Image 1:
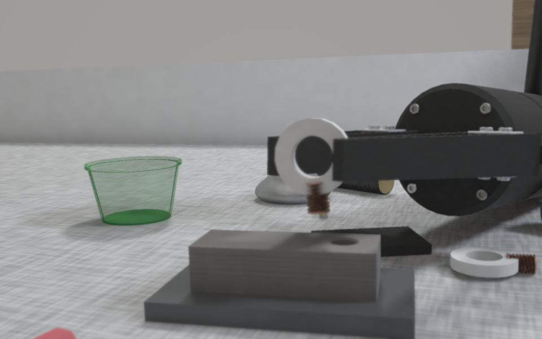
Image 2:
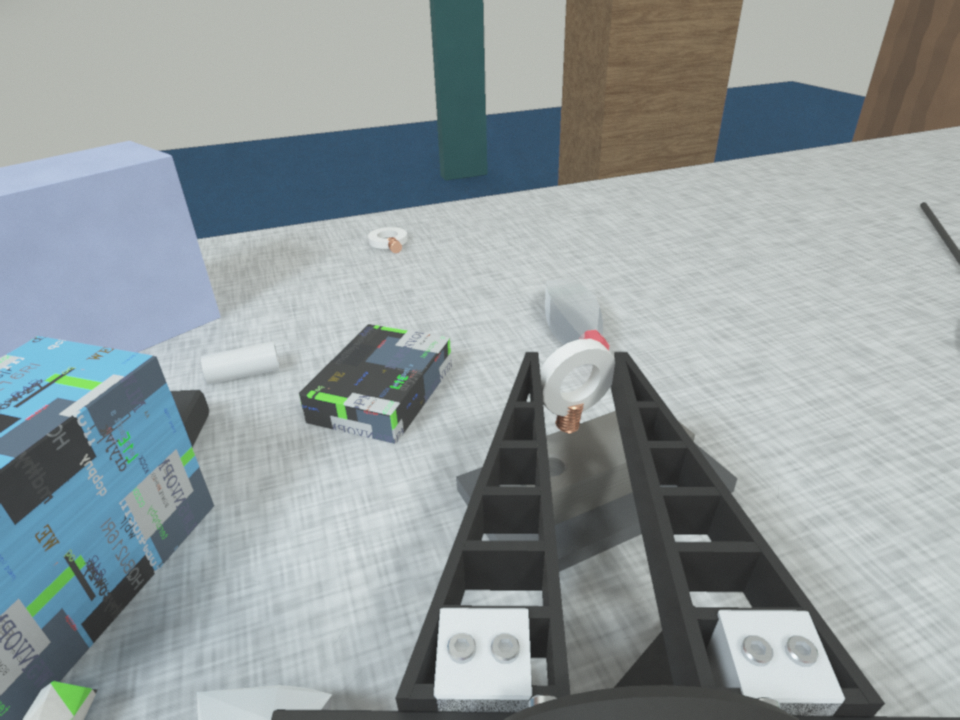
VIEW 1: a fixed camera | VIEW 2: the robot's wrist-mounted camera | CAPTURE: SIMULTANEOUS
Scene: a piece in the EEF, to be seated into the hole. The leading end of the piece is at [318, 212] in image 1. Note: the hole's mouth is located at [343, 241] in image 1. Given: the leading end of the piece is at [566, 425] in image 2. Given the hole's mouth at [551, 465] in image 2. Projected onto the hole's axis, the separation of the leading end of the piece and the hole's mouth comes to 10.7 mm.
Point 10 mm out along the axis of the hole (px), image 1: [343, 212]
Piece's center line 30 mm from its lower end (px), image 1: [310, 122]
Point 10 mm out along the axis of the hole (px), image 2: [552, 441]
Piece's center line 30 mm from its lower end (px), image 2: [583, 347]
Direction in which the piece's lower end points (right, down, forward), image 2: [-0.08, 0.81, 0.57]
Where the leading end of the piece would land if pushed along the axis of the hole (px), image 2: [565, 450]
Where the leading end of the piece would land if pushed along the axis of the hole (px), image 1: [319, 243]
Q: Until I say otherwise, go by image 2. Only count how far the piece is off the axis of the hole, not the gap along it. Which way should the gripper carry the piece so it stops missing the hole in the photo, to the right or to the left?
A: It should carry it to the left.
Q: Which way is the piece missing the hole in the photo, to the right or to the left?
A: It's missing it to the right.
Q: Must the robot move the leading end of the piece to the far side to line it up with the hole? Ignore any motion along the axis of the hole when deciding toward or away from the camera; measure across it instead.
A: No
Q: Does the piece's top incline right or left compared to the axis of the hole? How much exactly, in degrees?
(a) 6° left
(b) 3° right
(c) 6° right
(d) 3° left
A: c
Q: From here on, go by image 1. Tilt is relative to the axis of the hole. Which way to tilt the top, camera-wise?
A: Toward the camera.
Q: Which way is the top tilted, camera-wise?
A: Away from the camera.
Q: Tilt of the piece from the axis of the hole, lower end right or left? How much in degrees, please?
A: Right, 5°
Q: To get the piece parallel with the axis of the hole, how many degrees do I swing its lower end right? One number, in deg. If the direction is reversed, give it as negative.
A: -5
